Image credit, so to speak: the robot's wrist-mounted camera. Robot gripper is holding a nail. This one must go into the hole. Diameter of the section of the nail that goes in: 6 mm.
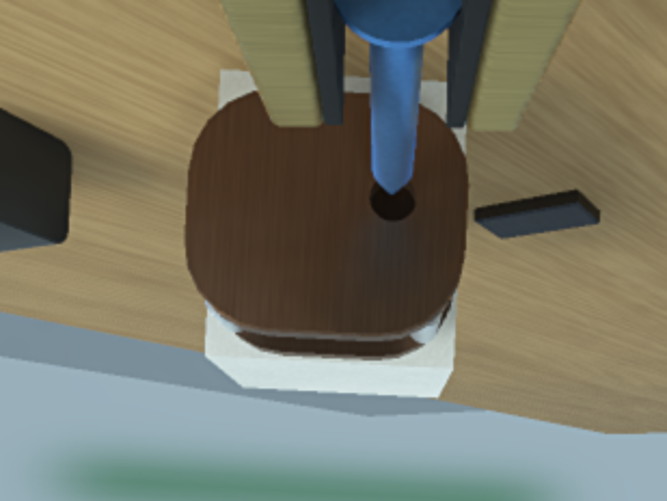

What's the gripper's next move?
It's lined up and straight, so push it straight in.
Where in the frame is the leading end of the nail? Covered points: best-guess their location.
(392, 191)
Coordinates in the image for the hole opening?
(393, 197)
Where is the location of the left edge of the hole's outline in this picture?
(369, 197)
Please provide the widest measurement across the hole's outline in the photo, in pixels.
47
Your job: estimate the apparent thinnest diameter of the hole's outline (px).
47
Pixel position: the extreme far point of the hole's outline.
(393, 174)
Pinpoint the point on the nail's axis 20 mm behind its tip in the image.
(393, 134)
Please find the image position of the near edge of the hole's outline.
(392, 221)
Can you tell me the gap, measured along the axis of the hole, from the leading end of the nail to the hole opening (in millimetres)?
2.5
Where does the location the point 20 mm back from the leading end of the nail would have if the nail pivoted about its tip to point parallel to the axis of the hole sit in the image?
(393, 134)
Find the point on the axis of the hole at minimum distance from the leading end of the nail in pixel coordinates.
(393, 191)
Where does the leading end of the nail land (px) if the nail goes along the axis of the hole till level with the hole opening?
(391, 197)
